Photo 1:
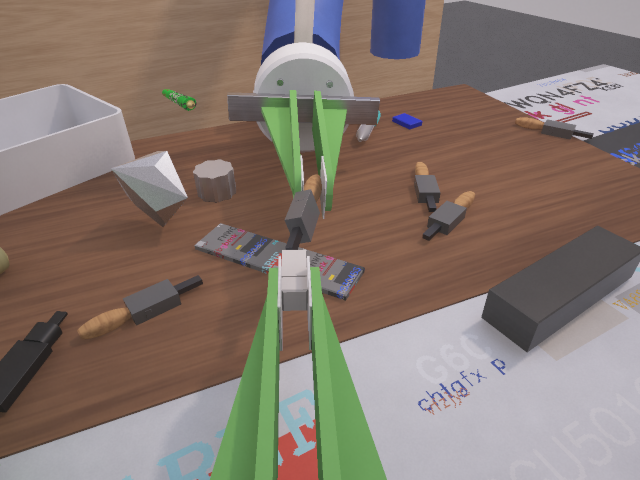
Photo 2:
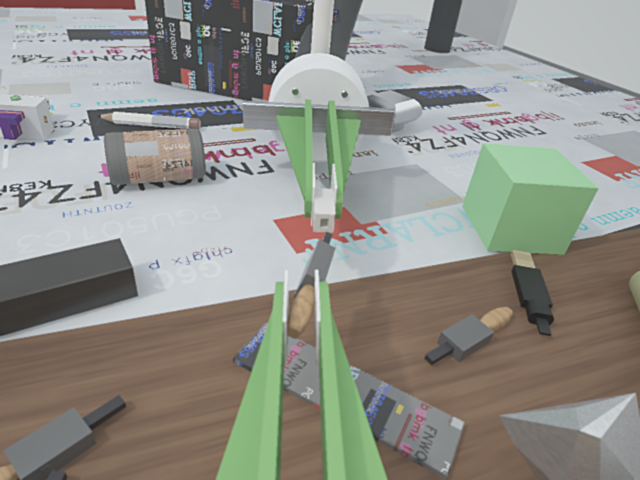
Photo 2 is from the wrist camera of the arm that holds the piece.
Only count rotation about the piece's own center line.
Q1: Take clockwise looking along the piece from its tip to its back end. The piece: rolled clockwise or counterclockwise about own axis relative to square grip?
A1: counterclockwise
